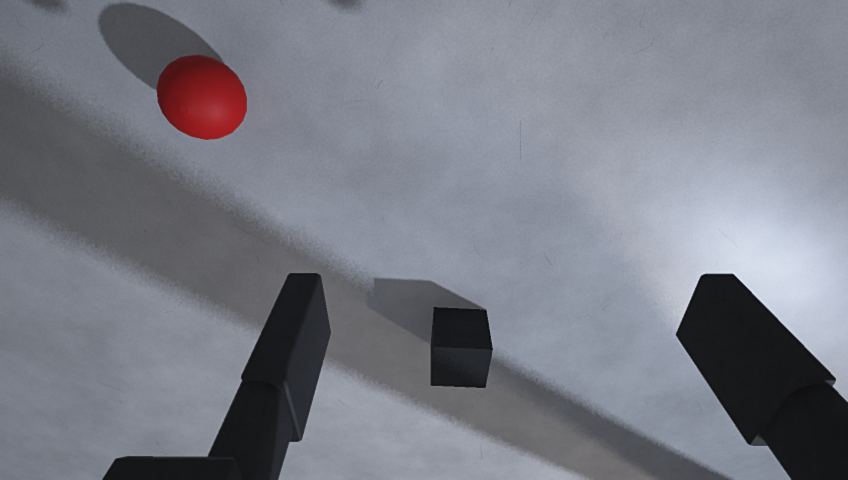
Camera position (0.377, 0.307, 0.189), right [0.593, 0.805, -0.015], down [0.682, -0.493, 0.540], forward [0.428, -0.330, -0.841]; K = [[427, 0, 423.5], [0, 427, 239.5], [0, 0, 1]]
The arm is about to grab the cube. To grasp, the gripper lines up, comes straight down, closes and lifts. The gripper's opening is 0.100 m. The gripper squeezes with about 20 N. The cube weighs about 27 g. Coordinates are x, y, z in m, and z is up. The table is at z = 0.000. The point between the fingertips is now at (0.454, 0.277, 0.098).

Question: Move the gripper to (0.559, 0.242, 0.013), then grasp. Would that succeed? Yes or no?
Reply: No

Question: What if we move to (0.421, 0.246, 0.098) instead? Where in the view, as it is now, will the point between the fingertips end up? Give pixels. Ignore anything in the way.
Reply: (343, 278)

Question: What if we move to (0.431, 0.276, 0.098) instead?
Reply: (456, 252)

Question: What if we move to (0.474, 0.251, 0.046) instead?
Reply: (458, 278)

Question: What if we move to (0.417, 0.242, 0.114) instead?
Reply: (308, 316)

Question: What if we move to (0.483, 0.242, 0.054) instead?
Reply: (453, 312)

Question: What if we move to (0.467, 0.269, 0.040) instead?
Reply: (484, 236)

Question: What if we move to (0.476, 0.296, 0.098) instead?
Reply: (603, 322)

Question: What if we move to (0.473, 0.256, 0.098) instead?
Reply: (479, 370)
